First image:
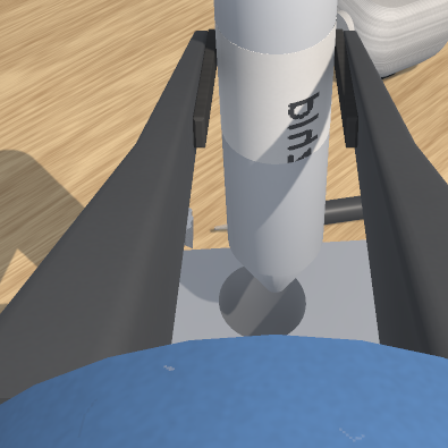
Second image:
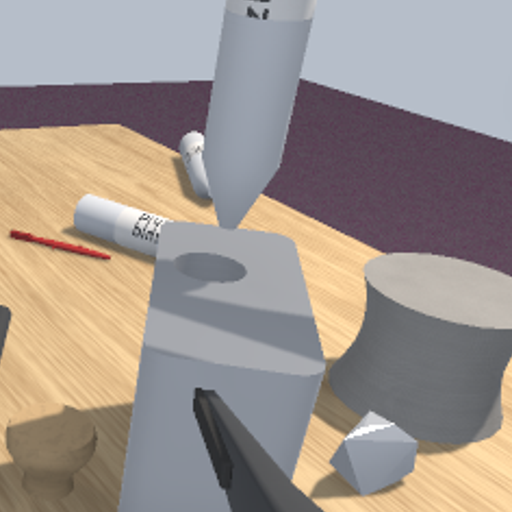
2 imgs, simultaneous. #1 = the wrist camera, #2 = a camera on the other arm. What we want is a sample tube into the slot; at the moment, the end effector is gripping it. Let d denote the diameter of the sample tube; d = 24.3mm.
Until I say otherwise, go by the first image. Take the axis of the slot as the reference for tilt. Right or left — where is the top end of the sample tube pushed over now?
It is pushed over to the left.

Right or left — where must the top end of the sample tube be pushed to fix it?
It must be pushed to the right.

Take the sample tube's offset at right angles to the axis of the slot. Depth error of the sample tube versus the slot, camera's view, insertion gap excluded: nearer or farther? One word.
nearer

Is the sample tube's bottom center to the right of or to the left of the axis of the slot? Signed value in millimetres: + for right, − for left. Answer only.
+3.0

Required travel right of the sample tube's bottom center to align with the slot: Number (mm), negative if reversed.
-3.0
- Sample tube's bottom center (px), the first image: [275, 282]
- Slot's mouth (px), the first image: [262, 300]
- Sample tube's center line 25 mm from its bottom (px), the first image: [275, 227]
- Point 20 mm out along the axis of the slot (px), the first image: [267, 260]
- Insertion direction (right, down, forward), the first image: [-0.08, 0.74, 0.67]
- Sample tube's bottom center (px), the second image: [227, 225]
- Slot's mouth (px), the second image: [209, 267]
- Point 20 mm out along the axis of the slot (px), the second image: [220, 209]
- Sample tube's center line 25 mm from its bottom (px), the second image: [242, 150]
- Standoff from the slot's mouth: 14.2 mm
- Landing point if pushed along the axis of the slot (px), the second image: [220, 265]
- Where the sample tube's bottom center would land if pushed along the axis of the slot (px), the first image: [271, 310]
